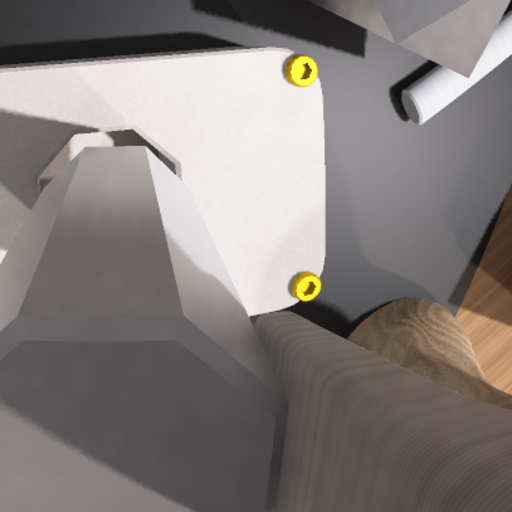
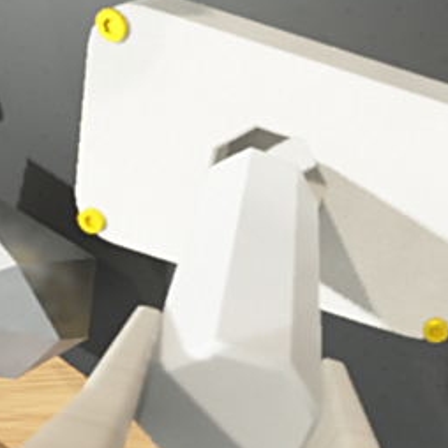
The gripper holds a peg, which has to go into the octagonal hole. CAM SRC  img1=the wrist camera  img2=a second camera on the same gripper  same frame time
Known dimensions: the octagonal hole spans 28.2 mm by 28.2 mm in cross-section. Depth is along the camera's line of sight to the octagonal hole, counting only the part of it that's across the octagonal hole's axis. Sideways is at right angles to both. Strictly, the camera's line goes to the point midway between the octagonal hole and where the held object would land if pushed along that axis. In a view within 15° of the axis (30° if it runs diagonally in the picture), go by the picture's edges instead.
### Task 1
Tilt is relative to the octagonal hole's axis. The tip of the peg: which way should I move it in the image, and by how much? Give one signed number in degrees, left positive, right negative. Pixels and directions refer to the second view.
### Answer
-8°

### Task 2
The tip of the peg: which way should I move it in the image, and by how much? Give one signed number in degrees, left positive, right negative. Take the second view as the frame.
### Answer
-8°
